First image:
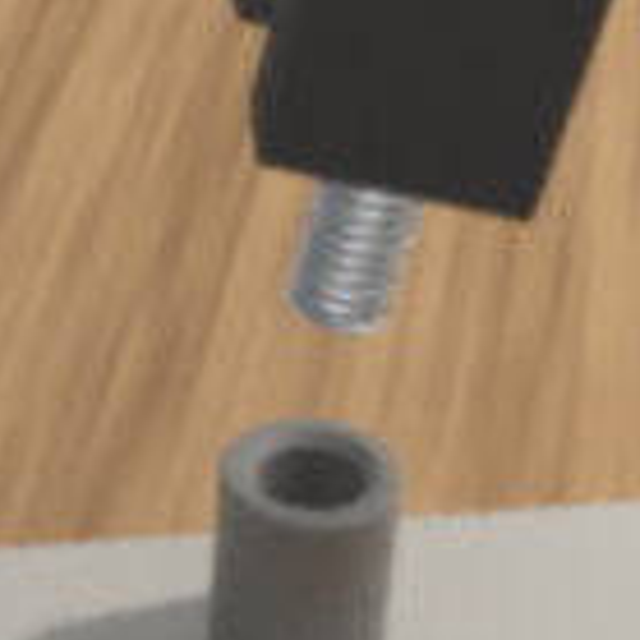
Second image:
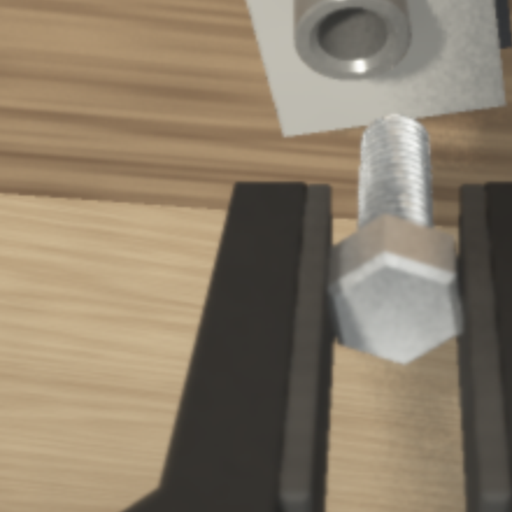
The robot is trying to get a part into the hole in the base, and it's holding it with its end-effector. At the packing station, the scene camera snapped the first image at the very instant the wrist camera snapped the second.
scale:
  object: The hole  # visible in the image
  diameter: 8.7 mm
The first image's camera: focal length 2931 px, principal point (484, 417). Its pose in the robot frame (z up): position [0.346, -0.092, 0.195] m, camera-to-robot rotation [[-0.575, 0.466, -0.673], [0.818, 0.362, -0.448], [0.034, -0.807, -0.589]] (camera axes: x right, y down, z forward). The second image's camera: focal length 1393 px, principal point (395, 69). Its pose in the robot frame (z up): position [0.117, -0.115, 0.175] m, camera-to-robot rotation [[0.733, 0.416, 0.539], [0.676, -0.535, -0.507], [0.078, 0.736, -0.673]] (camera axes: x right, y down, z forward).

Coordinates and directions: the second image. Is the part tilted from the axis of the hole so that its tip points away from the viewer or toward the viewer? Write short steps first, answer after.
Tip at (395, 141)
20 mm back along its center line: (395, 254)
If it were straight, that would be at (408, 282)
The difference has a component of 24.9 px toward the viewer
At about 6.18 px/mm, that's 24.9 / 6.18 = 4.0 mm
Its back end leans asin(4.0 / 20) = 12° that way, so its tip points away from the viewer
Answer: away

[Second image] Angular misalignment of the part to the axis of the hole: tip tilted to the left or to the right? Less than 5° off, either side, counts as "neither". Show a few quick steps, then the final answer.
Tip at (395, 141)
20 mm back along its center line: (395, 254)
If it were straight, that would be at (408, 282)
The difference has a component of 11.2 px to the left
At about 9.83 px/mm, that's 11.2 / 9.83 = 1.1 mm
Its back end leans asin(1.1 / 20) = 3° that way, so its tip points to the right
Answer: neither

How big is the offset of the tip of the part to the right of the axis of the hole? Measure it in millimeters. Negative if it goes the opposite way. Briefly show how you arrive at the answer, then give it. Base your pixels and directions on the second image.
Tip at (395, 141), hole at (352, 40)
Gap along the axis ≈ 17.4 mm
Pushed straight in, it lands at (385, 38)
Its miss has a component of 32.8 px to the right
Scale that way ≈ 8.19 px/mm
Offset = 32.8 / 8.19 = 4.0 mm
Answer: 4.0
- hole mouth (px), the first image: (311, 468)
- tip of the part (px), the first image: (334, 308)
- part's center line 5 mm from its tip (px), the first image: (352, 249)
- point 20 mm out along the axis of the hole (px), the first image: (332, 249)
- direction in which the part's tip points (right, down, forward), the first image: [-0.29, 0.83, 0.47]
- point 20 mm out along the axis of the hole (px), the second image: (361, 160)
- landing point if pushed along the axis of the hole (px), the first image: (316, 500)
